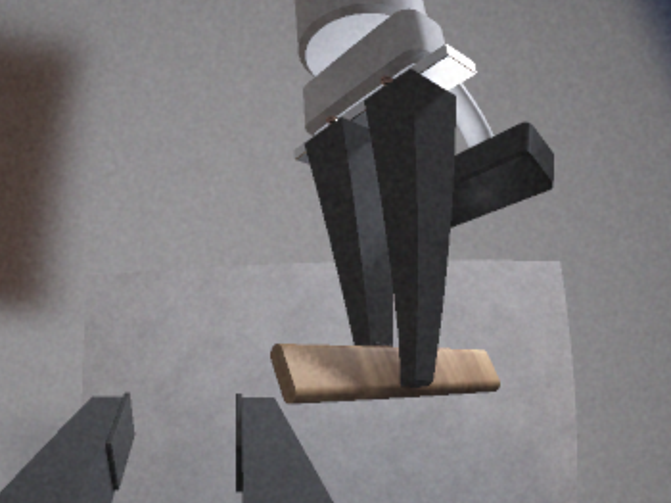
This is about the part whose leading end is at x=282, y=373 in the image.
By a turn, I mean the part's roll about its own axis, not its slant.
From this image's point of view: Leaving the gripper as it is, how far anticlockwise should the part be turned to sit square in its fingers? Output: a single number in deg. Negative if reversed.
-23

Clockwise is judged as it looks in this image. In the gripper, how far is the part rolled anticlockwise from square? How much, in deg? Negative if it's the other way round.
23

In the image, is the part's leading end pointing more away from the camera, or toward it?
toward
